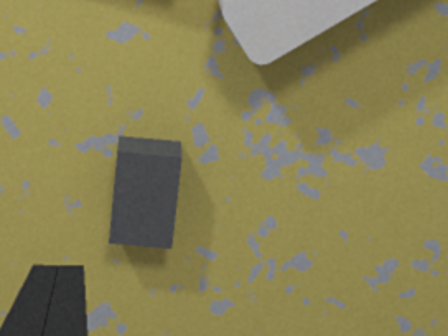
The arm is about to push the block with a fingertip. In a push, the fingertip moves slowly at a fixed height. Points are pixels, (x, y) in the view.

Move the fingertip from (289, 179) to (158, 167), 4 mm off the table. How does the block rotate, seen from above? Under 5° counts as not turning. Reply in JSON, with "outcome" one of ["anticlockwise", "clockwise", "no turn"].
{"outcome": "anticlockwise"}
